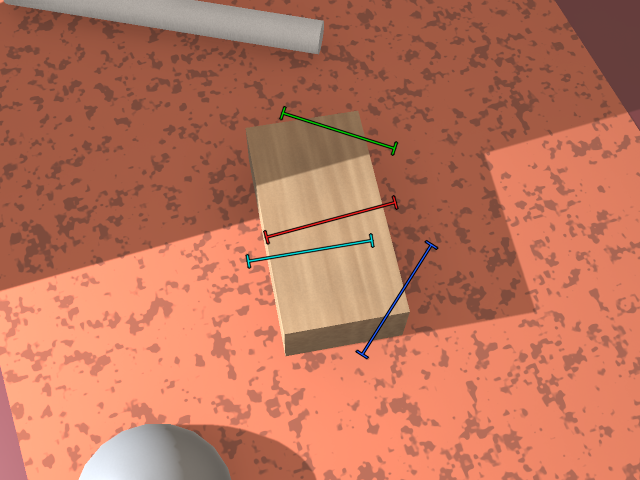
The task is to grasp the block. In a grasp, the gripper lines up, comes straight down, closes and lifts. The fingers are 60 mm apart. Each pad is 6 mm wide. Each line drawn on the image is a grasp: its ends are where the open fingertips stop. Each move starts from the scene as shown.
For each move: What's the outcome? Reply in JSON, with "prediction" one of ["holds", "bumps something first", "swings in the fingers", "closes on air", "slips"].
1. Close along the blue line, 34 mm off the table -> {"prediction": "closes on air"}
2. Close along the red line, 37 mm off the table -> {"prediction": "closes on air"}
